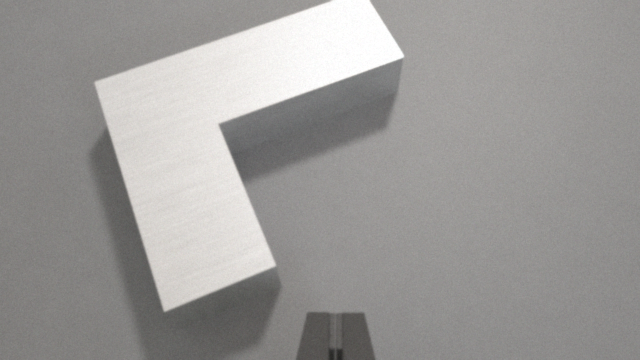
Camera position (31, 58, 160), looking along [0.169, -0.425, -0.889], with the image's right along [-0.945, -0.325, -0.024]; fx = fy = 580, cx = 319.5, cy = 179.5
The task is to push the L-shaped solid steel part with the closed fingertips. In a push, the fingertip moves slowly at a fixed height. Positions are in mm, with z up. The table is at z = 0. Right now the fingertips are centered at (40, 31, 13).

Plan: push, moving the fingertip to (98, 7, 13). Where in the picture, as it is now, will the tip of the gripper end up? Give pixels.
(166, 201)

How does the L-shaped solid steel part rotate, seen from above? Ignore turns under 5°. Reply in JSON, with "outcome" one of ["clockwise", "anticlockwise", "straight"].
{"outcome": "clockwise"}

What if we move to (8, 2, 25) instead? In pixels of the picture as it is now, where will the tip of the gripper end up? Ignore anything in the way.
(500, 267)

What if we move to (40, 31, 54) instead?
(335, 305)

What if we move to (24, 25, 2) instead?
(402, 355)
